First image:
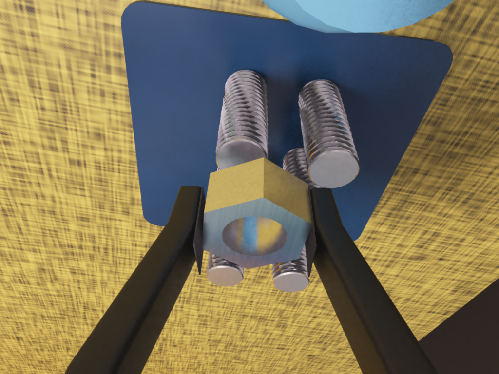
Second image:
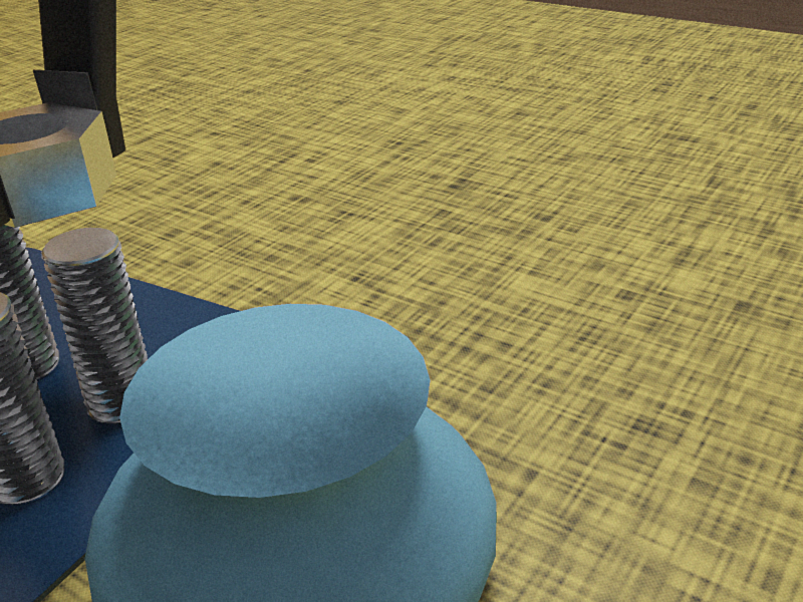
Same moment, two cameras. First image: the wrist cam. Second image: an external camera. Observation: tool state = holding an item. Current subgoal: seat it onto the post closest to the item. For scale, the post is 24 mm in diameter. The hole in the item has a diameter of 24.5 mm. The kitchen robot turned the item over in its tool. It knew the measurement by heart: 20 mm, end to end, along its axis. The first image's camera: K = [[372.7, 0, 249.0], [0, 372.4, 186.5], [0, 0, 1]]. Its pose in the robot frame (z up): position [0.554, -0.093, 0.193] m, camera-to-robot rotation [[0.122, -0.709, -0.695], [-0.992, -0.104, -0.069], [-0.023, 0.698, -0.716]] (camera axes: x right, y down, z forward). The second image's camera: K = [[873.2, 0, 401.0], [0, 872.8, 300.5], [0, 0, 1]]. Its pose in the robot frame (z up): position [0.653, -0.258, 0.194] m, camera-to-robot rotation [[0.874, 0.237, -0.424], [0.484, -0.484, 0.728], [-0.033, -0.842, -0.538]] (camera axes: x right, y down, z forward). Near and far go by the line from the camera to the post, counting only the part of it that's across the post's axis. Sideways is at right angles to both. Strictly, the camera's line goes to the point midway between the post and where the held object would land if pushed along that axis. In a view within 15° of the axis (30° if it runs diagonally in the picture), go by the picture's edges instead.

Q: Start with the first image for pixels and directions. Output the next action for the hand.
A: Shift the item 7 mm left and 3 mm closer to the camera. Then guide it straight on.
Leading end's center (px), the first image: (255, 197)
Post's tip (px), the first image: (241, 160)
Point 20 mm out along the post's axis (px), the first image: (239, 192)
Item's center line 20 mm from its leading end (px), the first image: (254, 236)
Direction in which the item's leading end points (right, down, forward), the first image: [0.03, -0.71, 0.70]
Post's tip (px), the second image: (80, 243)
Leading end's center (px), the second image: (42, 194)
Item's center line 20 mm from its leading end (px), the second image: (23, 129)
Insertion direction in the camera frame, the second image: [0.03, 0.84, 0.54]
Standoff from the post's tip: 19 mm
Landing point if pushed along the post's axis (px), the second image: (58, 252)
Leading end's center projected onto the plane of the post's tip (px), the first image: (256, 166)
